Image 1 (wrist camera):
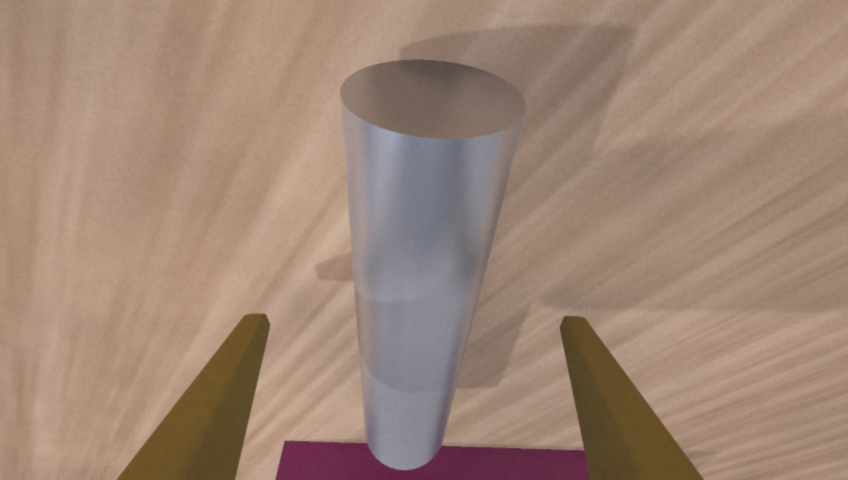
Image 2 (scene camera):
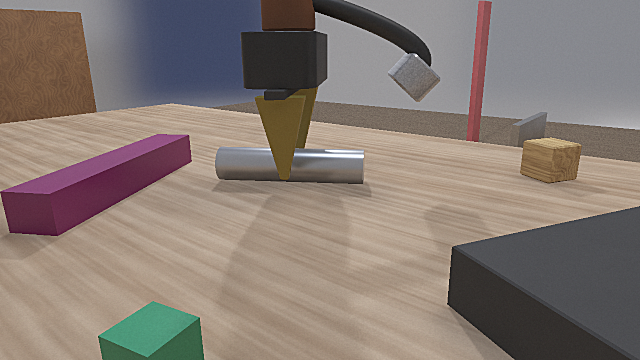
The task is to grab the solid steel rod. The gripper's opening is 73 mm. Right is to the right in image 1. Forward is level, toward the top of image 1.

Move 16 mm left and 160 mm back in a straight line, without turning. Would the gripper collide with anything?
Yes.
